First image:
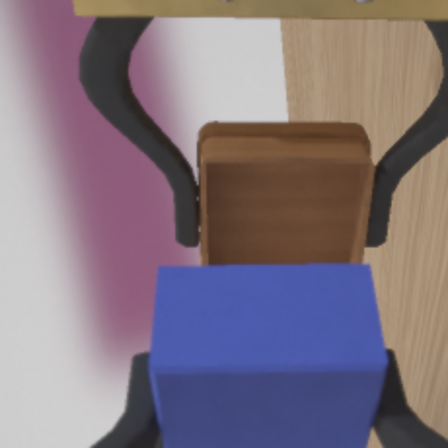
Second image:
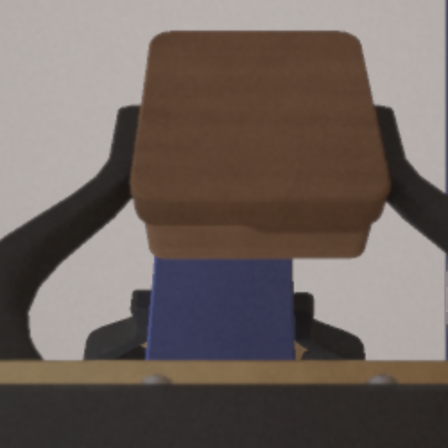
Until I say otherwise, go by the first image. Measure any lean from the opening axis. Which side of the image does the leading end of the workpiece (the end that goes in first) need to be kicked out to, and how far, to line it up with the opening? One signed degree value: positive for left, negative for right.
2°

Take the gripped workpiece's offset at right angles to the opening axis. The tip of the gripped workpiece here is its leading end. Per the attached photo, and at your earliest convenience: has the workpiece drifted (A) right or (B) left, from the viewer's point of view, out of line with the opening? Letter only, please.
B

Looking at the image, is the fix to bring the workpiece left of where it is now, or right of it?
The fix is to bring it right.

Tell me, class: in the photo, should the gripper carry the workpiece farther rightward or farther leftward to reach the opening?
It should carry it farther rightward.

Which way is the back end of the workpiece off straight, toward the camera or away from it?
Away from the camera, by 13°.

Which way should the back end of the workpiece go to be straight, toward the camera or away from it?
Toward the camera, by 13°.

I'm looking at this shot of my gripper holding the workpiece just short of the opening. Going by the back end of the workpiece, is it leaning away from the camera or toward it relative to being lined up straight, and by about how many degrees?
Away from the camera, 13°

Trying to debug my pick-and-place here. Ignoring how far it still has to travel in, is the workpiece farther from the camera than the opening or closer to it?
Closer

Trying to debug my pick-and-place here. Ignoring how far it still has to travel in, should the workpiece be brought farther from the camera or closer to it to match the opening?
Farther

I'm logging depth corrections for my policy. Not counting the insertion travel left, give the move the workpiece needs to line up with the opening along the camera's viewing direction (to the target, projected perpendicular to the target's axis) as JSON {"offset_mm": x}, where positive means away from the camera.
{"offset_mm": 6.4}
